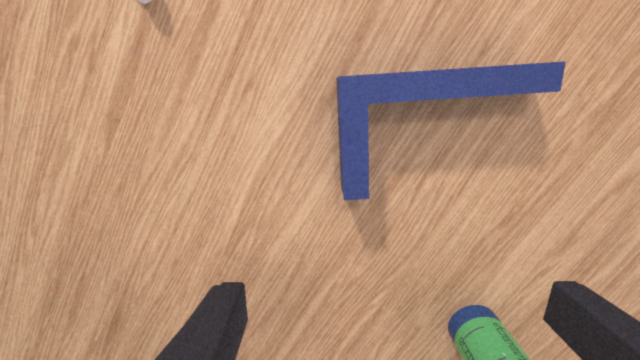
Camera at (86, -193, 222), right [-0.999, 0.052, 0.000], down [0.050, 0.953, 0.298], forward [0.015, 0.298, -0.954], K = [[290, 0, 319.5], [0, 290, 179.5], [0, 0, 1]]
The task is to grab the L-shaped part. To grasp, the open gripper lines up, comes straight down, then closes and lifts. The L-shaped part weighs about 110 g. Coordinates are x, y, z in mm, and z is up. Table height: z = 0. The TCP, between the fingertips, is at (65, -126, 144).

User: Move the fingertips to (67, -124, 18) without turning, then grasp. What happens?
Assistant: It's held firmly, and lifts cleanly.

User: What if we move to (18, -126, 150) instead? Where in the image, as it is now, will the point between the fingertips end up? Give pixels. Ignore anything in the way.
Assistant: (553, 308)

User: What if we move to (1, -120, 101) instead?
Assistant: (507, 241)

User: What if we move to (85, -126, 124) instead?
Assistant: (331, 268)

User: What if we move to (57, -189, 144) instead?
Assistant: (433, 100)

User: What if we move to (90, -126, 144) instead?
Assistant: (318, 304)

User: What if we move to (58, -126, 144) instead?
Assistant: (416, 300)

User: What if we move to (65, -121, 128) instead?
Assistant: (386, 283)
